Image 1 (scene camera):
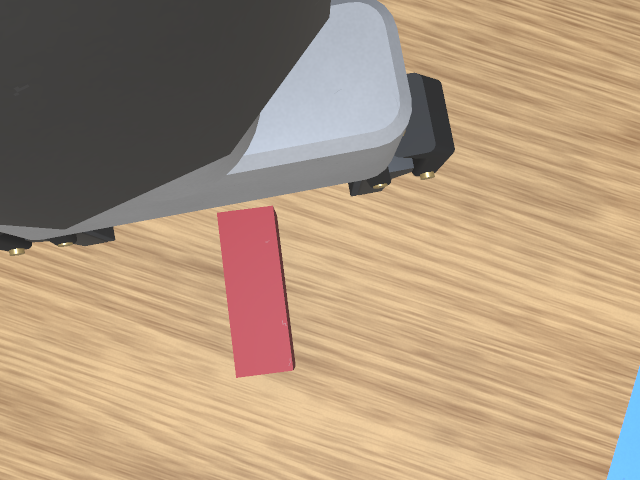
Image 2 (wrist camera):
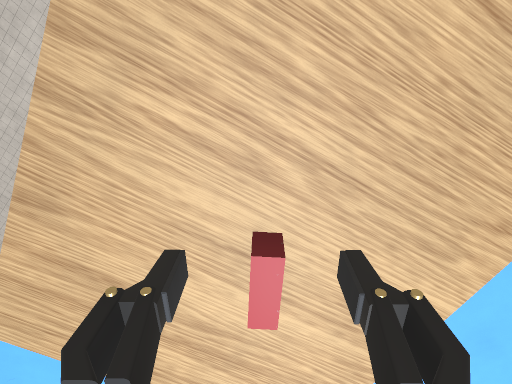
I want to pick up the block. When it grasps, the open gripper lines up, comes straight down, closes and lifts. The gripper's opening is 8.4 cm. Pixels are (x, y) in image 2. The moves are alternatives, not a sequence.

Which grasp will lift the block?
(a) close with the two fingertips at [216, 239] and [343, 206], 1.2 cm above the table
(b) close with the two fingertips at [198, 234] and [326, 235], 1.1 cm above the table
(b)

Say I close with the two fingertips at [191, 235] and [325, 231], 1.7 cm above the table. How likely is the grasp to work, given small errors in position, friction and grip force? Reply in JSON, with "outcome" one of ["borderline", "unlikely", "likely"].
{"outcome": "borderline"}

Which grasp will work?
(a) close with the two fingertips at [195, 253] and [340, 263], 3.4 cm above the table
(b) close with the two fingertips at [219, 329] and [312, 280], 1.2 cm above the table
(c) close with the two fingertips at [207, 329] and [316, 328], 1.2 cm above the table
(b)
